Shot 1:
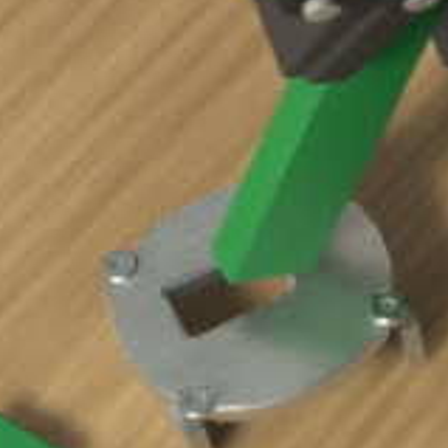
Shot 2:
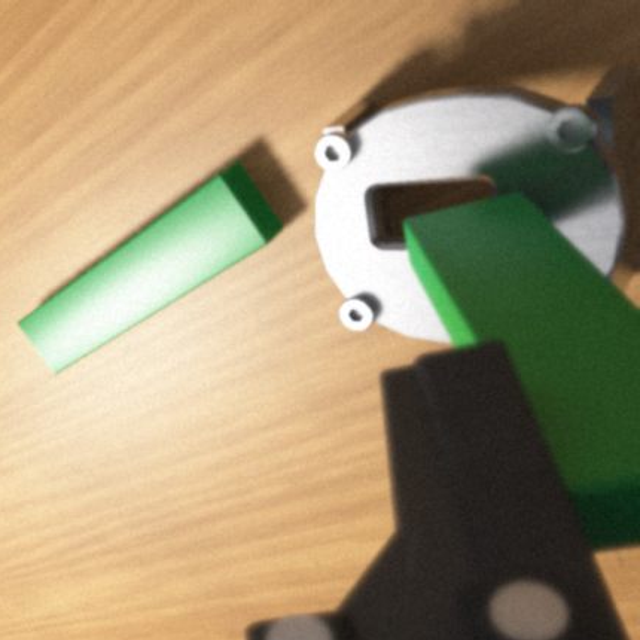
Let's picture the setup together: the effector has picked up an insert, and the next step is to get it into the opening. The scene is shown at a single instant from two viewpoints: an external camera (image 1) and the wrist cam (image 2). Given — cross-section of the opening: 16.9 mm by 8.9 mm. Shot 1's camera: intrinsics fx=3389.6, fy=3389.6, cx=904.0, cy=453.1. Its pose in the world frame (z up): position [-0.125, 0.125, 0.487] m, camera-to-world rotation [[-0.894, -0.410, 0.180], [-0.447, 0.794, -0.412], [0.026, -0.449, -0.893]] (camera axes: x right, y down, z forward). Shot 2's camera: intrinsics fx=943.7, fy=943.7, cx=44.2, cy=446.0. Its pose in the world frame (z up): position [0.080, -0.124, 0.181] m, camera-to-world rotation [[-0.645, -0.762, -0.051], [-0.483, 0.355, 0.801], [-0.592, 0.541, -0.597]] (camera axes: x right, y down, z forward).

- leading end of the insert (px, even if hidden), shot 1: (261, 262)
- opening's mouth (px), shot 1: (228, 288)
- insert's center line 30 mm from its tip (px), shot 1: (329, 120)
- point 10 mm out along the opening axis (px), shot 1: (217, 254)
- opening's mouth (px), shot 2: (429, 215)
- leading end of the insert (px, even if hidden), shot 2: (462, 228)
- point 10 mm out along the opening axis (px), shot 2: (403, 244)
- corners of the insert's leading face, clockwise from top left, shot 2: (406, 220), (515, 194), (518, 235), (412, 260)
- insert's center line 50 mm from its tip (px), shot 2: (592, 400)
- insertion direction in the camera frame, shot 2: [0.59, -0.54, 0.60]
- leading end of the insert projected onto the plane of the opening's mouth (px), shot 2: (471, 217)
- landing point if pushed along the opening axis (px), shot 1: (264, 274)

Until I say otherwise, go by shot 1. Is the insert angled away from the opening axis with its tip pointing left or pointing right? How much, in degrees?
left, 29.1 degrees

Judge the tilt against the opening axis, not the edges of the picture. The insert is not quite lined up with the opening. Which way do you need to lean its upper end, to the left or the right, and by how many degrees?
To the left, 29.1°

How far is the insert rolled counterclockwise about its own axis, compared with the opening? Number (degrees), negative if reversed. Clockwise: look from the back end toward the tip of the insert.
1.1

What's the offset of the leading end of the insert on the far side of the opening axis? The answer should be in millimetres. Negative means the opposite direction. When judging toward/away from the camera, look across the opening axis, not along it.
0.6

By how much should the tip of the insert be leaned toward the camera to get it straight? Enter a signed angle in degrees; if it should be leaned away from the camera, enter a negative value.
-7.9°

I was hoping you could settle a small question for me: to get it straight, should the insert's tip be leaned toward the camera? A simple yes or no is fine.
No

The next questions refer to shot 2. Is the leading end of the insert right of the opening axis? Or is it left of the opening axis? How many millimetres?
right, 5.5 mm
